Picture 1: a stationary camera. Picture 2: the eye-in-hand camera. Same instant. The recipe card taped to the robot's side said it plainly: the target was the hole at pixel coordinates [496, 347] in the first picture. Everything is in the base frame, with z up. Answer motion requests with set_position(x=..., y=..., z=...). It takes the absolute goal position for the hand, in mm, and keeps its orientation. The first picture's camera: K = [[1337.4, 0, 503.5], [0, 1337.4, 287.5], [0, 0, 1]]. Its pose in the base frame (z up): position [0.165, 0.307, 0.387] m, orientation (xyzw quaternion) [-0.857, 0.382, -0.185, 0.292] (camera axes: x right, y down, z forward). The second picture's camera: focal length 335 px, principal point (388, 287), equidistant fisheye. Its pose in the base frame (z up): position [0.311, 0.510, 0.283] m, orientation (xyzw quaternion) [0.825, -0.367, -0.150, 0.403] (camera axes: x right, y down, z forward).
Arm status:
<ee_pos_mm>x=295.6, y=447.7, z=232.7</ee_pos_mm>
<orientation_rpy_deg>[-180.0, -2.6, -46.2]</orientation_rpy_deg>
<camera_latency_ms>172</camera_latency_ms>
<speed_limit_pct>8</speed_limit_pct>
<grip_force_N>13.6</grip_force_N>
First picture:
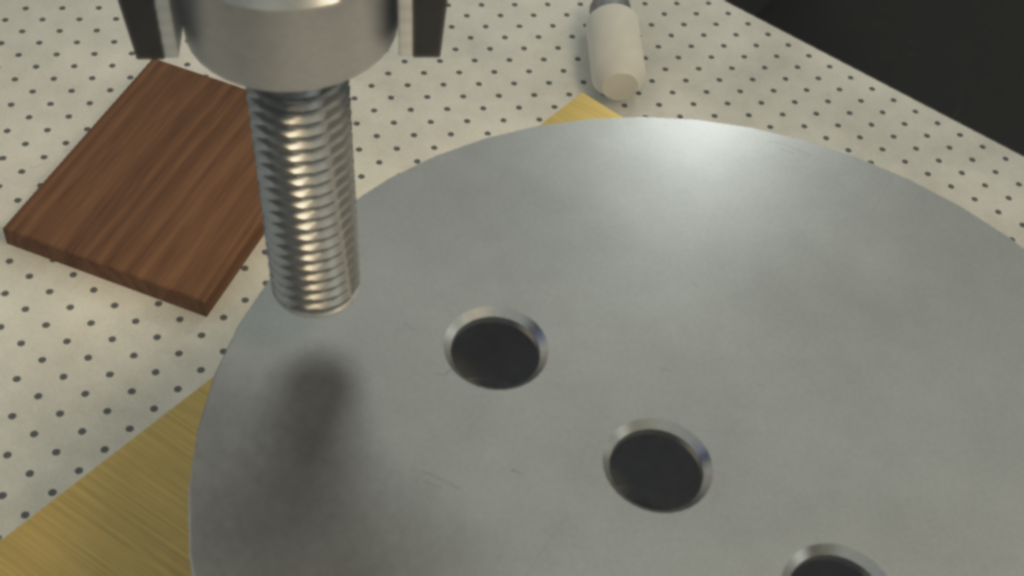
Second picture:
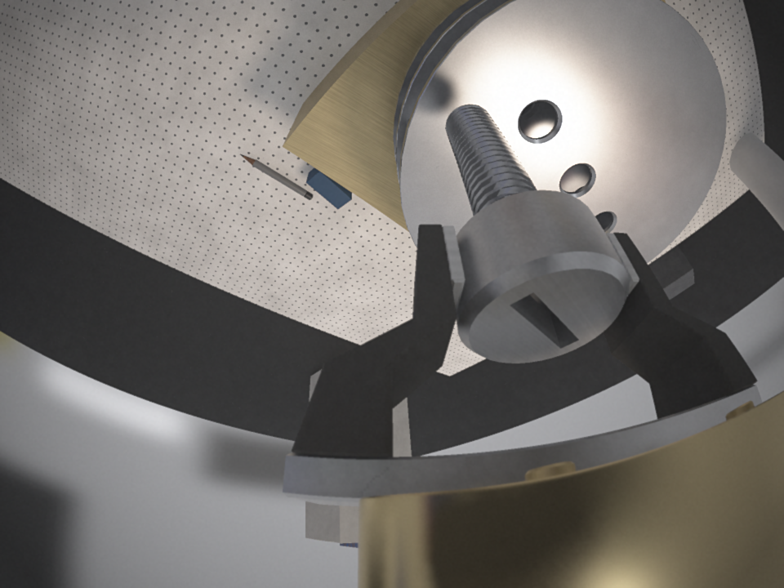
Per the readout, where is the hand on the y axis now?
447.7
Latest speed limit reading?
8%
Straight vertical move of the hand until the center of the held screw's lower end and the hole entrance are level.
set_position(x=295.6, y=447.7, z=214.5)
